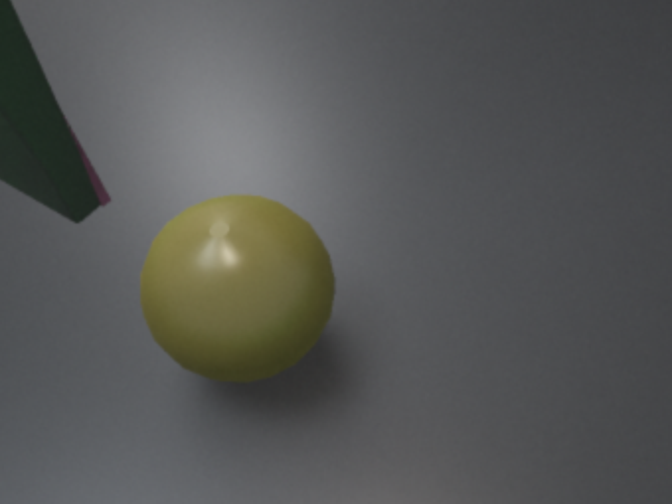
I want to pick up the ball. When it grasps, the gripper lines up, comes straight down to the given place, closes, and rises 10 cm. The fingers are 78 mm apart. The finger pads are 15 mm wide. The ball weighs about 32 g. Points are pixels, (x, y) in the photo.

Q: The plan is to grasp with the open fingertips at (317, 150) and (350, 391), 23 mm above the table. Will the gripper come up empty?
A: Yes
